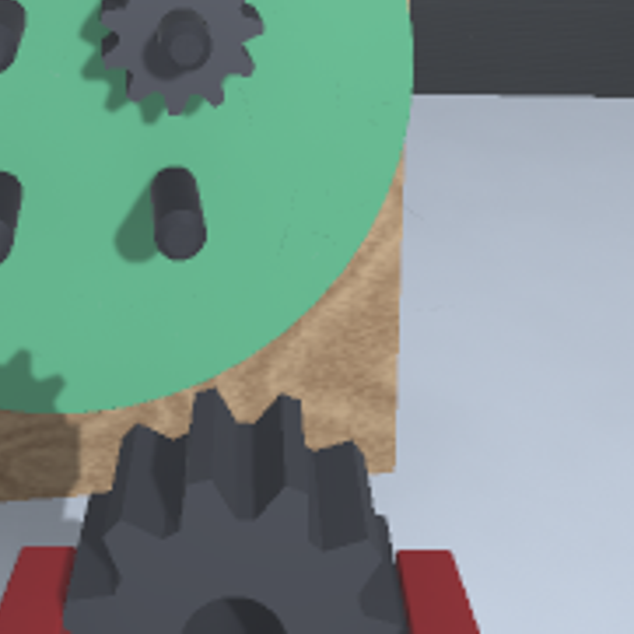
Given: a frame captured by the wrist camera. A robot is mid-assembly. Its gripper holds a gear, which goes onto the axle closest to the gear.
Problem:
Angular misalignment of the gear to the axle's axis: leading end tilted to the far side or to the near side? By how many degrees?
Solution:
2 degrees to the far side

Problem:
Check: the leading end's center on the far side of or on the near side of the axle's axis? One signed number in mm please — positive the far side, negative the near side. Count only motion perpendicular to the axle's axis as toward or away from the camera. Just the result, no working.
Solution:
-6.1

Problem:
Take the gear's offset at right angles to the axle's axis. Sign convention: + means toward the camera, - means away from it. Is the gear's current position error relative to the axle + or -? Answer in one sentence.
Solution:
The error is +.

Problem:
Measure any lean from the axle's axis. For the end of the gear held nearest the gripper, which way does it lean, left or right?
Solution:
left

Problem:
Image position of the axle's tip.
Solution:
[181, 239]

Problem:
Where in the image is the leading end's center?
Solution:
[235, 536]

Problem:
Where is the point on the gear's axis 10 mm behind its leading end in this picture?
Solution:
[234, 616]

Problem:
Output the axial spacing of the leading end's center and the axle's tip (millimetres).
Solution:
80.1

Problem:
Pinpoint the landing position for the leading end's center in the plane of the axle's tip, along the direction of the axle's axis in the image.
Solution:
[182, 206]
